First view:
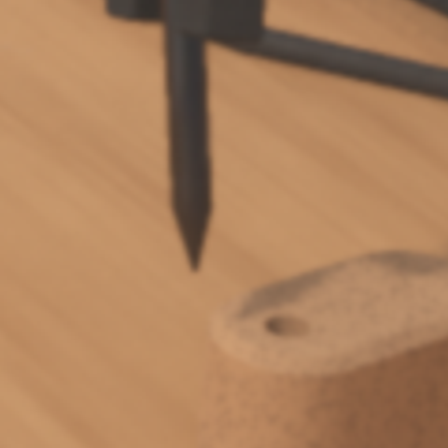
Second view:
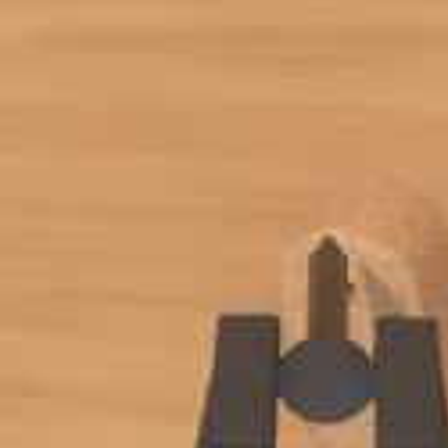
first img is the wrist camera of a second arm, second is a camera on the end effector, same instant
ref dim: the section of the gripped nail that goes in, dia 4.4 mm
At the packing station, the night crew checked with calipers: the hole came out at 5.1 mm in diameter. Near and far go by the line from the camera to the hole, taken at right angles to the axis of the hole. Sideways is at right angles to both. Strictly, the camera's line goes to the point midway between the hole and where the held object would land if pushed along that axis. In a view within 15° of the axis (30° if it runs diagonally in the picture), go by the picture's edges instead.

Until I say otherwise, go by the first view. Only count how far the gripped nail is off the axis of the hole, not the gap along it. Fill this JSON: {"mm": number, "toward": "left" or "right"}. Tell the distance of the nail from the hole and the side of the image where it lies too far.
{"mm": 10, "toward": "left"}
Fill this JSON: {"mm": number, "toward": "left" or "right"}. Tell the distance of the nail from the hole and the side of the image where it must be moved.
{"mm": 10, "toward": "right"}
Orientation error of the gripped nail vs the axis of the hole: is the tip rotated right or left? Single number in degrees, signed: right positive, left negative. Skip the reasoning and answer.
7
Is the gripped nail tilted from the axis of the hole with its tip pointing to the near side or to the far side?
near side
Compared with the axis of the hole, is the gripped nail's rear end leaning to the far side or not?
yes
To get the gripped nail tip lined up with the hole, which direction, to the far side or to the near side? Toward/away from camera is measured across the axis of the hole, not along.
far side
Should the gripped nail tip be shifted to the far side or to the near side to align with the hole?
far side
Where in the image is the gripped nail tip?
x=195, y=272
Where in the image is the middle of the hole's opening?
x=287, y=326
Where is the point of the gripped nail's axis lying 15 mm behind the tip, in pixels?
x=188, y=122
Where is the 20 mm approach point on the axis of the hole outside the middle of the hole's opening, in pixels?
x=305, y=149
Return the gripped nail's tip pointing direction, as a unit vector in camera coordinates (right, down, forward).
[0.01, 0.92, 0.39]
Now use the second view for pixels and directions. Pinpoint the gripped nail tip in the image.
x=328, y=236
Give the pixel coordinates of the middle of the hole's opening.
x=336, y=292
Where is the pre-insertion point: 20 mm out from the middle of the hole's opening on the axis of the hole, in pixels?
x=284, y=371
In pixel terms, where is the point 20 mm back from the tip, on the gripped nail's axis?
x=327, y=323
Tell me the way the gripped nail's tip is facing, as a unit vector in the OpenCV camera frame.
[0.07, -0.46, 0.89]
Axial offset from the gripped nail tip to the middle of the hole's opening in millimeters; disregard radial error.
7 mm
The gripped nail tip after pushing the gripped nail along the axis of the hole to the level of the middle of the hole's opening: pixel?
x=346, y=210
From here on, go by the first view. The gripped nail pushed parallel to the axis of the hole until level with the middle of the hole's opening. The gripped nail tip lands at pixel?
x=189, y=336
